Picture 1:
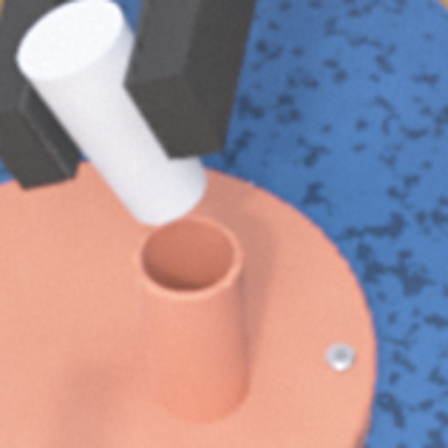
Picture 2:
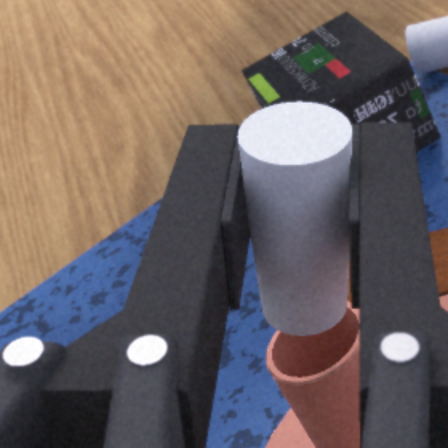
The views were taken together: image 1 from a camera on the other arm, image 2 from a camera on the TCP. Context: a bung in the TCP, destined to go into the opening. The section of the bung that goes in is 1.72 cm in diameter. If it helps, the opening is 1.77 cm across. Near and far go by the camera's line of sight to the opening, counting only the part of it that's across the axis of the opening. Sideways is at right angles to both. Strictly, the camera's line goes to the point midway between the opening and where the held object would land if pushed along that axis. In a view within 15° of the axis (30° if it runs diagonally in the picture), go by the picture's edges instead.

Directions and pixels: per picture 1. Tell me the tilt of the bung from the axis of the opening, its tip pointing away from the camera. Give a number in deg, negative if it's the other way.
-5
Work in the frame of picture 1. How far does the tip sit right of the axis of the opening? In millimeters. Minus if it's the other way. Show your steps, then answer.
Tip at [168, 191], opening at [187, 255]
Gap along the axis ≈ 12.3 mm
Pushed straight in, it lands at [173, 236]
Its miss has a component of 12.2 px left
Scale that way ≈ 5.36 px/mm
Offset = 12.2 / 5.36 = 2.3 mm
=> -2.3
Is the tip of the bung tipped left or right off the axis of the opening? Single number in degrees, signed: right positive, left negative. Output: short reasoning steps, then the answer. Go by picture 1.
Tip at [168, 191]
30 mm back along its center line: [90, 69]
If it were straight, that would be at [152, 65]
The difference has a component of 63.3 px left
At about 6.17 px/mm, that's 63.3 / 6.17 = 10.3 mm
Its upper end leans asin(10.3 / 30) = 20° that way, so its tip points right
=> 20
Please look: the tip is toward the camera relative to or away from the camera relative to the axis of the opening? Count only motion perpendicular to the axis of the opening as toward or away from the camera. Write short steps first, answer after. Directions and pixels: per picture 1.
Picture 1: tip at [168, 191], opening at [187, 255]
Picture 2: tip at [304, 304], opening at [315, 339]
Let g be the gap along the axis, d the offset away from picture 1's camera, and s the offset to the right in picture 1
s ≈ -2.3 mm
In picture 1 it looks 11.8 mm out along the axis: 0.65 g + 0.76 d + 0.01 s = 11.8
In picture 2 it looks 6.1 mm out along the axis: 0.77 g - 0.63 d + 0.11 s = 6.1
Solving: g = 12.3 mm, d = 5.0 mm
=> Away
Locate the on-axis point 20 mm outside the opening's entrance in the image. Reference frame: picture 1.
[179, 181]
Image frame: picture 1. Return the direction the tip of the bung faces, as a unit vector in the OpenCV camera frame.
[0.30, 0.56, 0.77]
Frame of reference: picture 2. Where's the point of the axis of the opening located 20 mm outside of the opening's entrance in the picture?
[272, 262]
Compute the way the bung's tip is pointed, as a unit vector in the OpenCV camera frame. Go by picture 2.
[0.01, 0.87, 0.50]
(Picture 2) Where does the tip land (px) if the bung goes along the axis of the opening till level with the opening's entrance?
[330, 351]
